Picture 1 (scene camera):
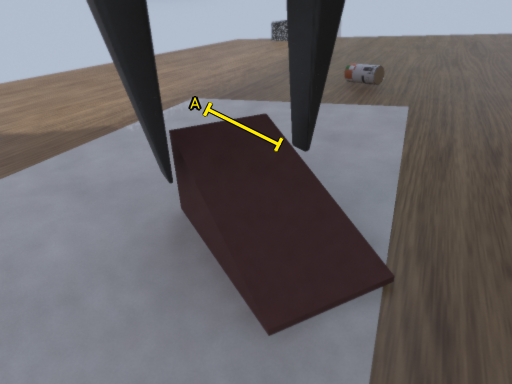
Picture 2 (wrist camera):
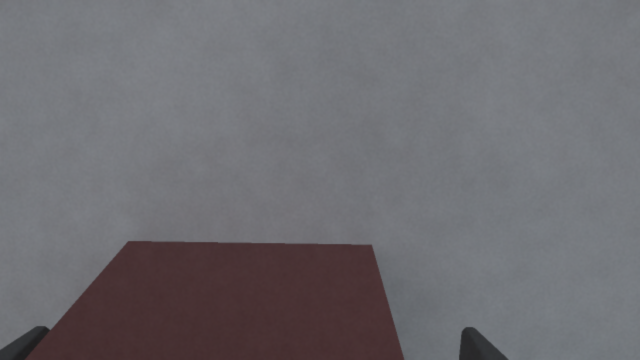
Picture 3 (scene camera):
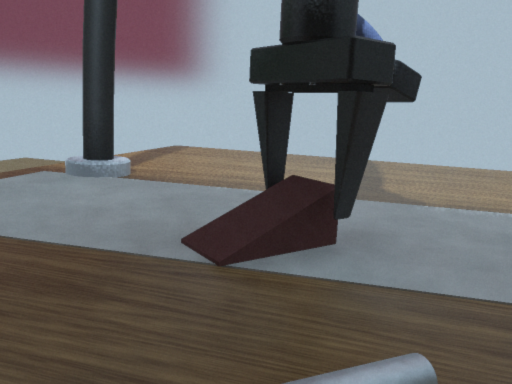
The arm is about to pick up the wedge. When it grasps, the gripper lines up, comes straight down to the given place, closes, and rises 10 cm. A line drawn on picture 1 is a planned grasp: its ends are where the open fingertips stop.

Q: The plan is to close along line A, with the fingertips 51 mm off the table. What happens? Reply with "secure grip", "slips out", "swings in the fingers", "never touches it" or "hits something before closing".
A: never touches it

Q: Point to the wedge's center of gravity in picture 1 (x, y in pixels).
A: (252, 197)
